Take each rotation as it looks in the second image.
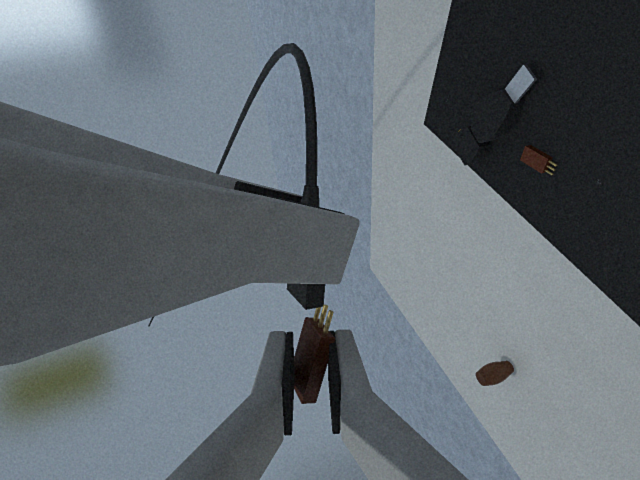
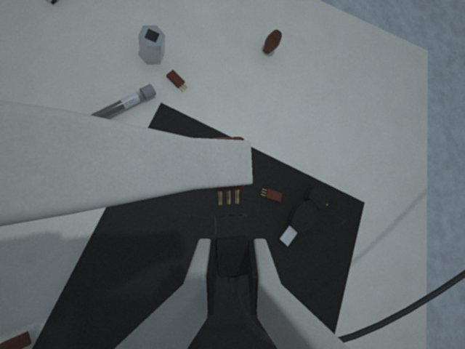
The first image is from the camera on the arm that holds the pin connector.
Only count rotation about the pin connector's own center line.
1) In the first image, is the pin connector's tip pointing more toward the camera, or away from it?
toward

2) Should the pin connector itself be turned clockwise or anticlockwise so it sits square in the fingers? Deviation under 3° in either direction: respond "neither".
anticlockwise

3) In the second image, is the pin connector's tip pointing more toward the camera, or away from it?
away

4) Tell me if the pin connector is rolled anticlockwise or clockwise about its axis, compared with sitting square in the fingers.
clockwise
